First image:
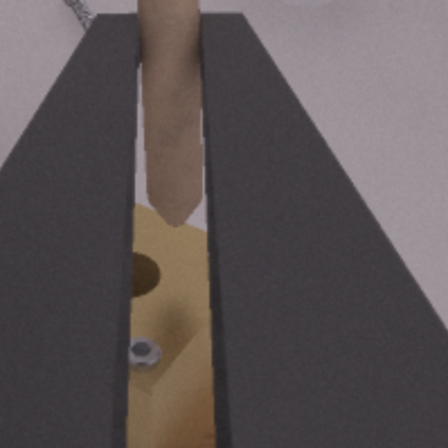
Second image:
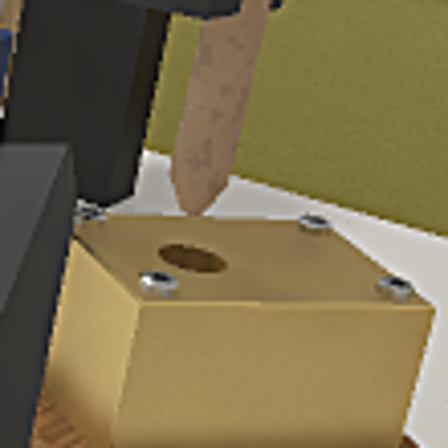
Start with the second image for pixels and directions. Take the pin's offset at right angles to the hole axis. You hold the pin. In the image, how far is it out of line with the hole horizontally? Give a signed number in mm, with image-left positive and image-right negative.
+1.9 mm
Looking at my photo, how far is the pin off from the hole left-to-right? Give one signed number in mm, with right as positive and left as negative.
-1.9 mm
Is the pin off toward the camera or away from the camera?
toward the camera
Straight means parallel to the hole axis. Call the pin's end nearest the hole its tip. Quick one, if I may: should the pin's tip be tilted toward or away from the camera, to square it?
Away
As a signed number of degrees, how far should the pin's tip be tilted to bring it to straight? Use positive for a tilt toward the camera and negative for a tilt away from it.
-2°
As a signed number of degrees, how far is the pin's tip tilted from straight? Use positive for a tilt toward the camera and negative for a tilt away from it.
+2°
